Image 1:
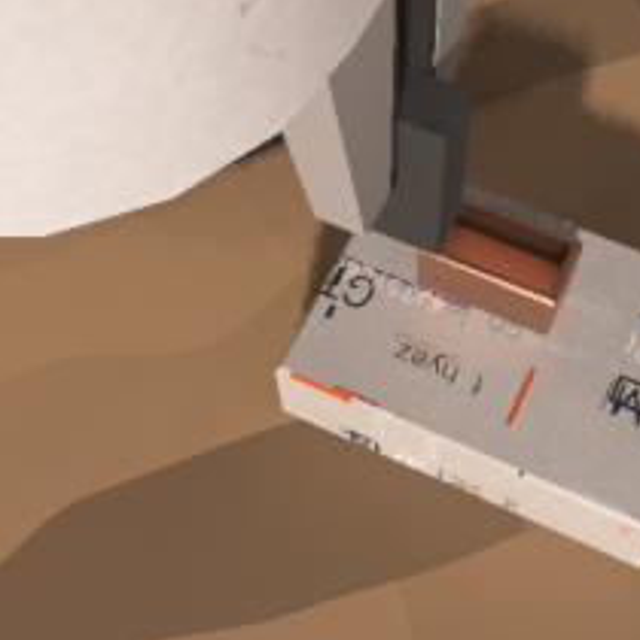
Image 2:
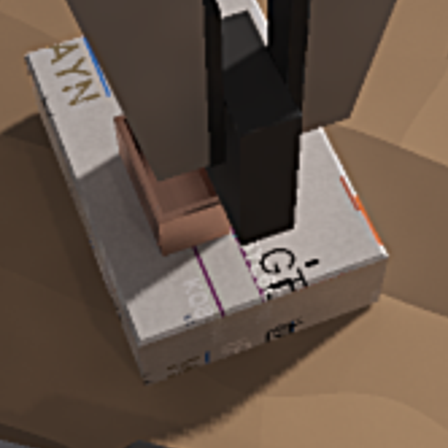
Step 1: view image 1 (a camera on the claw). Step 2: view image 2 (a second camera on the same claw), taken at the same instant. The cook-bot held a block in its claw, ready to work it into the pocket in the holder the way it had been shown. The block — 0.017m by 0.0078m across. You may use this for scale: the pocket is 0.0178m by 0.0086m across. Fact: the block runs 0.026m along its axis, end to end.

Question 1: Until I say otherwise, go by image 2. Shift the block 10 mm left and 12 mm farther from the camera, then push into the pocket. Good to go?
Yes. It's already straight, so go ahead.
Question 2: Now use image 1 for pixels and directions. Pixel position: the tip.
[390, 210]
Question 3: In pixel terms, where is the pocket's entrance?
[501, 245]
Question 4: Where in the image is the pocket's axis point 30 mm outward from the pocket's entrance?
[523, 116]
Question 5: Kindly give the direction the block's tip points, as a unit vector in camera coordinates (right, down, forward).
[0.00, 0.45, 0.89]
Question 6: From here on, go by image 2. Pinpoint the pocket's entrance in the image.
[170, 156]
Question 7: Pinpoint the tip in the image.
[244, 188]
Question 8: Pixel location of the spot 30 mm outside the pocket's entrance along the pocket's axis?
[156, 23]
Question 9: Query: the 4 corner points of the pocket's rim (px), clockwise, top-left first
[123, 119], [177, 102], [219, 195], [163, 214]
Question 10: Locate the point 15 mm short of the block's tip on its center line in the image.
[244, 125]
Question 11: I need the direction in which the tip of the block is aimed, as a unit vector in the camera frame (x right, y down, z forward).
[0.00, 0.45, 0.89]
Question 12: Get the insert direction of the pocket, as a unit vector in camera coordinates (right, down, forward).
[0.00, 0.45, 0.89]
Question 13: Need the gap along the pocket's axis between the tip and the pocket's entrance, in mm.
8
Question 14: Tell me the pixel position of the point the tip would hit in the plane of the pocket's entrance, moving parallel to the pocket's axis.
[244, 220]
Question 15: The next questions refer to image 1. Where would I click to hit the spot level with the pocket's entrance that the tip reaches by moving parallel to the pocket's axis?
[390, 242]
